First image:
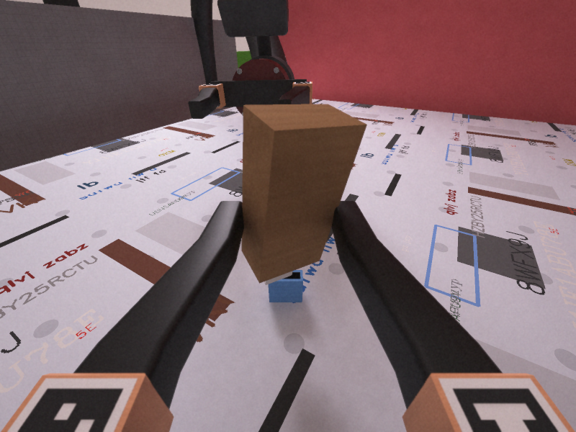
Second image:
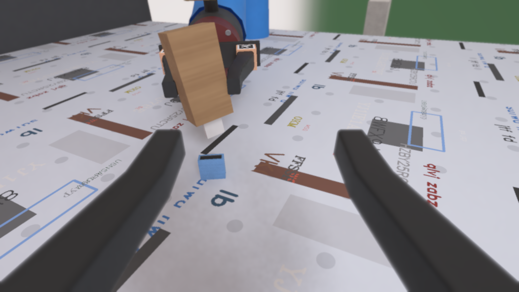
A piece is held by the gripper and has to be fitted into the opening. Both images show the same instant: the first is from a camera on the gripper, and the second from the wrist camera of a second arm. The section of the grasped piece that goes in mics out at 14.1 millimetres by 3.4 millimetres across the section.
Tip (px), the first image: (277, 277)
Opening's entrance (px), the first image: (285, 275)
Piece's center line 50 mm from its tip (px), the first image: (293, 187)
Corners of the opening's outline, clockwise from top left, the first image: (271, 272), (299, 272), (299, 278), (271, 278)
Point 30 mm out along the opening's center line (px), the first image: (285, 231)
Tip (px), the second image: (215, 134)
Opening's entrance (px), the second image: (210, 157)
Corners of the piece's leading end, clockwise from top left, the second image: (206, 137), (222, 130), (224, 131), (208, 138)
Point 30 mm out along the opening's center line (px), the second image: (205, 120)
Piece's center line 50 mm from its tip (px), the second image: (196, 67)
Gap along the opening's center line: 12 mm
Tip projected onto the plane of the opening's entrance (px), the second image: (217, 147)
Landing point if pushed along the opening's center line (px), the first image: (277, 293)
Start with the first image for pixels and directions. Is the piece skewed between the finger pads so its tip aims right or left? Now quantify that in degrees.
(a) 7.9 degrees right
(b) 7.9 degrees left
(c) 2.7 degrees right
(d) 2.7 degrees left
b
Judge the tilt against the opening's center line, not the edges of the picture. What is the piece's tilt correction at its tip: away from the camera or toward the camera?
The tip needs 4.3° toward the camera.
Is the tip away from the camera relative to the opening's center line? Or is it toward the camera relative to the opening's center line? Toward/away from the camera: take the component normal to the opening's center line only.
Toward
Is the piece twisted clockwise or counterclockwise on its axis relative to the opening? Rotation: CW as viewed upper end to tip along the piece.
Counterclockwise
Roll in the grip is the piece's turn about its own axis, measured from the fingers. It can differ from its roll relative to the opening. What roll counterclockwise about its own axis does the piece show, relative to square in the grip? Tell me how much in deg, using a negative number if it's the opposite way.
29.8
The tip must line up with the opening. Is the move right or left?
Right
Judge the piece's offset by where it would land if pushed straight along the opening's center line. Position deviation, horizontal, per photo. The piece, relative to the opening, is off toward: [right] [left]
Left
